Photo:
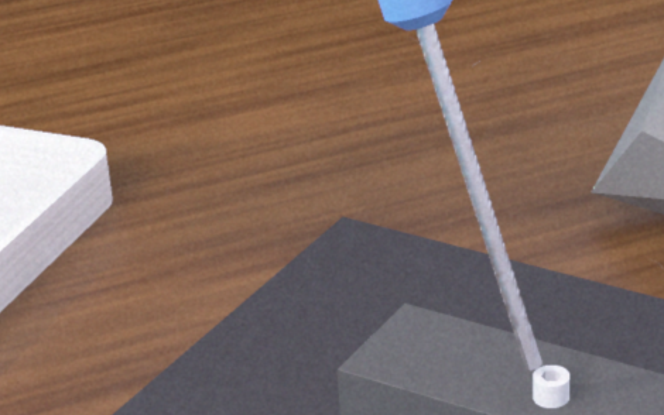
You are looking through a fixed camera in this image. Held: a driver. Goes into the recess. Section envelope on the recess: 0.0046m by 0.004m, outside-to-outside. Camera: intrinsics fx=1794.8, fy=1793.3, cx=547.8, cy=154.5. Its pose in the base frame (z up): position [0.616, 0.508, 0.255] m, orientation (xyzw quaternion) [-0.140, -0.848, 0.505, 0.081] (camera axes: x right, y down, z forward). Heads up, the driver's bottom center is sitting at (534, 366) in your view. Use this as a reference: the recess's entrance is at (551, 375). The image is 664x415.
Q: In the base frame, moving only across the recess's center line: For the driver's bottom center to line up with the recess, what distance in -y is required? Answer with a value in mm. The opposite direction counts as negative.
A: -2.1
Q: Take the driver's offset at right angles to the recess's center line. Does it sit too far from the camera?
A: Yes.
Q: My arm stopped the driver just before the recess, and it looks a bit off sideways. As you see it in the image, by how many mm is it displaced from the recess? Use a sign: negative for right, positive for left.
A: +3.6 mm
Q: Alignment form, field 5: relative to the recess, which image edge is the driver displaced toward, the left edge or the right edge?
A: Left edge
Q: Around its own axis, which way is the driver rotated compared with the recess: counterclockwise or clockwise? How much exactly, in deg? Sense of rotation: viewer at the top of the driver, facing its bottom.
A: Can't tell exactly from this view: somewhere between 21.0 degrees clockwise and 11.0 degrees counterclockwise. I'd look again from closer, or from another side.
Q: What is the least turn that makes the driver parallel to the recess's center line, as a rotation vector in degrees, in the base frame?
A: [-13, -12, 0]
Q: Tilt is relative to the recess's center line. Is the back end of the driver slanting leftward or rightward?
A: It slants leftward.
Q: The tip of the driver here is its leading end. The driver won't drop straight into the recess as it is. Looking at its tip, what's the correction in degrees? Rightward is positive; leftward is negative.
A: -15.7°
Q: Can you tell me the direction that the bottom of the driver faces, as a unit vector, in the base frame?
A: [-0.21, 0.23, -0.95]
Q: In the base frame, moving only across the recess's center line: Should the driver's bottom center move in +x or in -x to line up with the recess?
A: -x
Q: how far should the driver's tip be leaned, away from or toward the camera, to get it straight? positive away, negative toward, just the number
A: +9.0°
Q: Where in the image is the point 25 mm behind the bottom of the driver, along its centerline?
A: (500, 262)
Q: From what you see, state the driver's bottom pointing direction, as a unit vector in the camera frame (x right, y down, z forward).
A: [0.28, 0.91, 0.32]
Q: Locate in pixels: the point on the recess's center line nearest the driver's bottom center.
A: (551, 369)
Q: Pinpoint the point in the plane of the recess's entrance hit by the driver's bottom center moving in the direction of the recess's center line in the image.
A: (534, 373)
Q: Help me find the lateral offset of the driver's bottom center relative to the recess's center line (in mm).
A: 3.8
